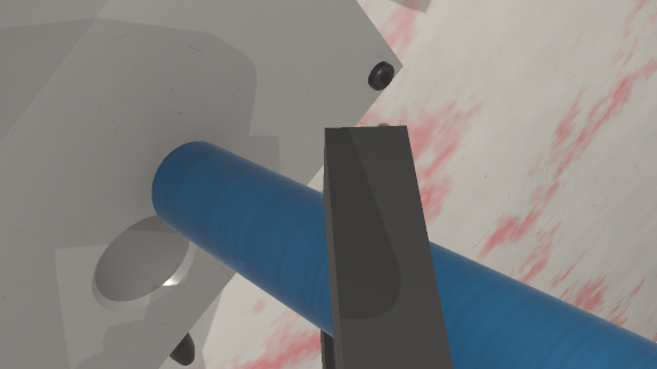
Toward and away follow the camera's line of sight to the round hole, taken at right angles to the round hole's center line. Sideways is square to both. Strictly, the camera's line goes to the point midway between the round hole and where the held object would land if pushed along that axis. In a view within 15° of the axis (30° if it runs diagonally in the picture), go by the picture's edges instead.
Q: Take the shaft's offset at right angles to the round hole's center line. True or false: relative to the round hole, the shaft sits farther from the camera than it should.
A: False
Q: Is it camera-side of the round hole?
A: Yes.
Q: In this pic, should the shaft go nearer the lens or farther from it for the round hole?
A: Farther
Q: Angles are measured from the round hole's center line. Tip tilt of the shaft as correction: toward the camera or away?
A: As correction, the tip should be tilted 18° toward the camera.
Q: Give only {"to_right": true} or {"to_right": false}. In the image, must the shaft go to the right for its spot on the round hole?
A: {"to_right": false}
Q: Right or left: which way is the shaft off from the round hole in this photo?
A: It's off to the right.
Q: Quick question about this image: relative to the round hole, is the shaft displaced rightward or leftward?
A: It's displaced rightward.
